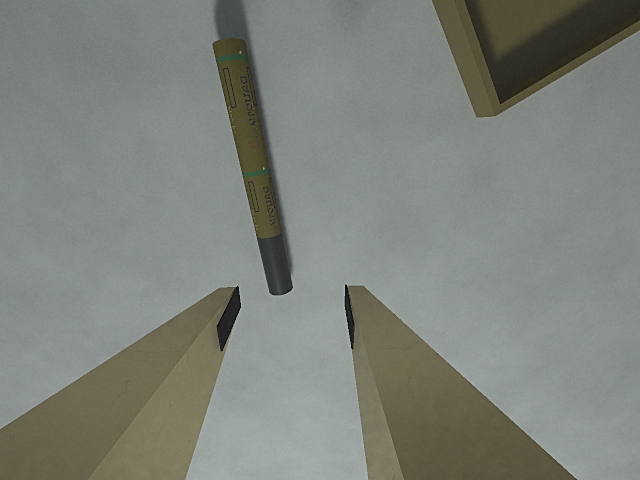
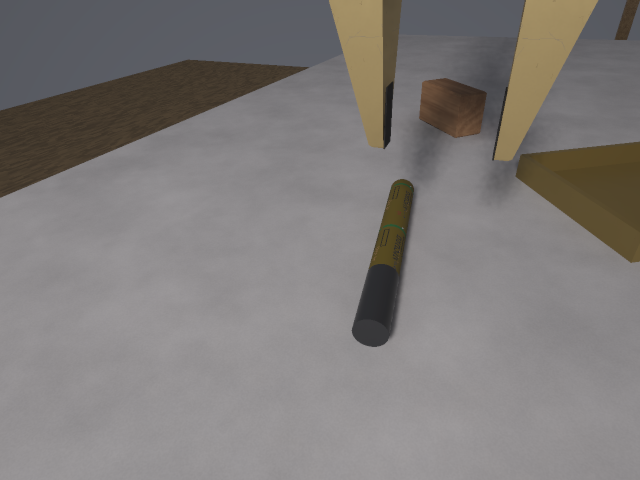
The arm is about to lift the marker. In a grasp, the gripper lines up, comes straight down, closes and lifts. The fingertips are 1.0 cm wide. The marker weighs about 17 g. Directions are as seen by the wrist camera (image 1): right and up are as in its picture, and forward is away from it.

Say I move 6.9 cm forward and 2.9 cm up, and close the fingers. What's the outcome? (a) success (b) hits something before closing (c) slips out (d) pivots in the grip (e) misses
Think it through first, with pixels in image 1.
Open fingertips: (271, 229) and (335, 228)
Their height above the table: 0.3 cm
Way in: a finger hits the marker at (267, 237).
Answer: b

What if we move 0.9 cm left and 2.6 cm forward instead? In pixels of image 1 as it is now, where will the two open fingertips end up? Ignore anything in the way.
(235, 285) and (320, 284)

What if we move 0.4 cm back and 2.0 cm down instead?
(236, 350) and (345, 348)
